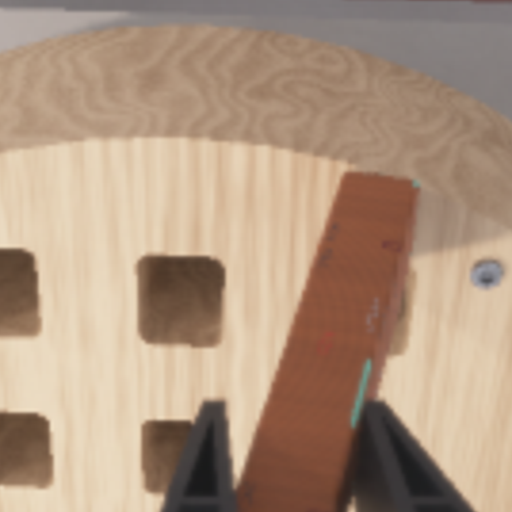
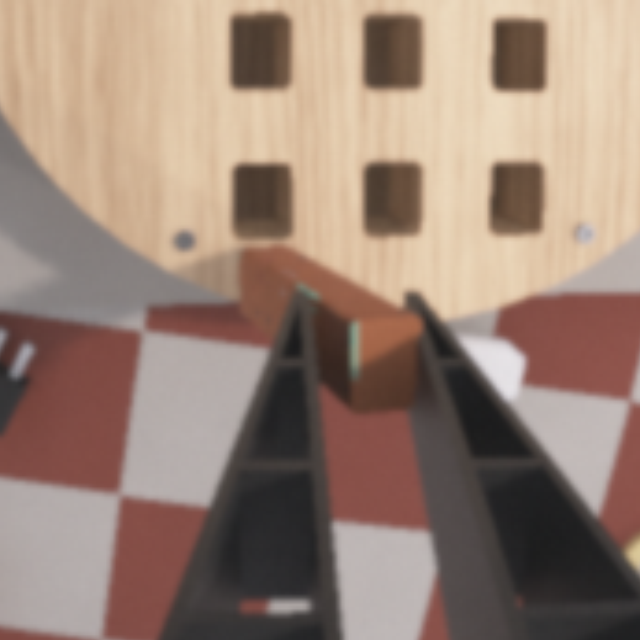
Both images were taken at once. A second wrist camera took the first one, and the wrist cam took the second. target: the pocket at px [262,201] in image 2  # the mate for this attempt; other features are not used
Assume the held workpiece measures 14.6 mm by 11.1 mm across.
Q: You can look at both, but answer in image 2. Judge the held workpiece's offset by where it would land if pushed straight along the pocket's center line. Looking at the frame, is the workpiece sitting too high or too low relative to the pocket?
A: Too low
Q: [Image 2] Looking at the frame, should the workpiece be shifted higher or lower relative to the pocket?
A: Higher
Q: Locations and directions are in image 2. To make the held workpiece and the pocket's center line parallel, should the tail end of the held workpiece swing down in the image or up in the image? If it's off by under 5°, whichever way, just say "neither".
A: neither
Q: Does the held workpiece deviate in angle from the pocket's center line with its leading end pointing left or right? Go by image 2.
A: Left
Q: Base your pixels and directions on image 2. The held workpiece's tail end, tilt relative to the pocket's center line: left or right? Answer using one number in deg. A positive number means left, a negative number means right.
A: -9
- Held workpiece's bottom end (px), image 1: (376, 219)
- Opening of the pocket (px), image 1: (368, 310)
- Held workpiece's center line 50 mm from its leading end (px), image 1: (312, 441)
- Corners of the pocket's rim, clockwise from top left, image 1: (327, 262), (418, 265), (407, 357), (320, 352)
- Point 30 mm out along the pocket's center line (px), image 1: (370, 439)
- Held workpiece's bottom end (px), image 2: (264, 278)
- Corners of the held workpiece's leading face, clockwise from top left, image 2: (238, 246), (289, 244), (289, 310), (239, 313)
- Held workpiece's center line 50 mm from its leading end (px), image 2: (339, 332)
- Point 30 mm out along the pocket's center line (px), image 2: (277, 220)
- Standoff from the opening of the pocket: 1 mm
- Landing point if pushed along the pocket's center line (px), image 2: (264, 277)
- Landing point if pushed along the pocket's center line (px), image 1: (376, 215)
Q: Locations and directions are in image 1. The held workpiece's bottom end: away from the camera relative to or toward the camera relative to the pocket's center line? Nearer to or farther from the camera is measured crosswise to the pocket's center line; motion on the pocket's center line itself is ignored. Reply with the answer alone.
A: Toward
